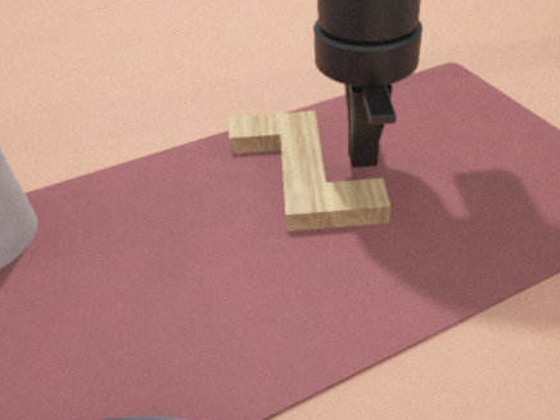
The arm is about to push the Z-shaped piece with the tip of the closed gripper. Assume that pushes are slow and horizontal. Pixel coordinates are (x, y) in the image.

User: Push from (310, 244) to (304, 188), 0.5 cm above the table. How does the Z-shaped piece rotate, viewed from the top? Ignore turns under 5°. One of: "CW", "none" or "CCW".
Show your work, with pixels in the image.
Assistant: In the image, it goes mostly up.
The center of mass is at (302, 165).
The push's line passes through the center of mass.
Pushing up, through the center of mass, slides it with almost no turn.
Answer: none
